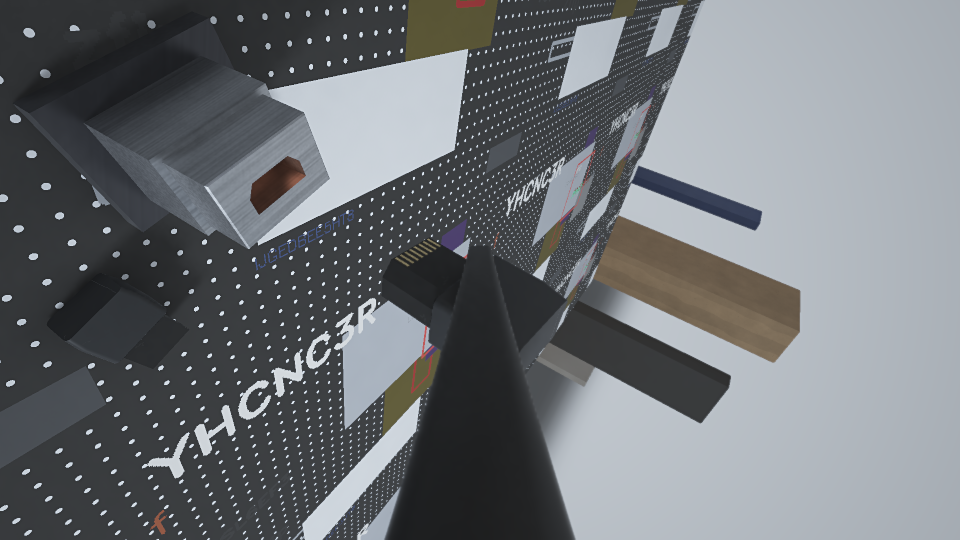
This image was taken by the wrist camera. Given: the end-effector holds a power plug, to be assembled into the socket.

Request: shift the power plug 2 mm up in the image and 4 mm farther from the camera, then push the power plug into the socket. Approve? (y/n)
No. Tilt the power plug's rear end 3° up in the image and 3° farther from the camera, pivoting on its tip. Roll it 20° counterclockwise, as seen from its rear end. Then make that move, and push it straight in.
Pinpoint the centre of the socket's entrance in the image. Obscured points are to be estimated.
(276, 182)
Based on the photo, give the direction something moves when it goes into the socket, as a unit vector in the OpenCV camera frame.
[-0.84, -0.43, 0.33]
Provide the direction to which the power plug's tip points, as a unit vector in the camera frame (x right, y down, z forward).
[-0.80, -0.47, 0.37]
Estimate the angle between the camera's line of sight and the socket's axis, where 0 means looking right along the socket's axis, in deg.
45
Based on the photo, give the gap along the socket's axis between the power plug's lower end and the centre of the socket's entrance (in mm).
45
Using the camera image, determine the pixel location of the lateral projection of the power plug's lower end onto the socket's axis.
(420, 257)
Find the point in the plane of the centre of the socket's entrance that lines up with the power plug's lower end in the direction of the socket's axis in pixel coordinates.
(262, 185)
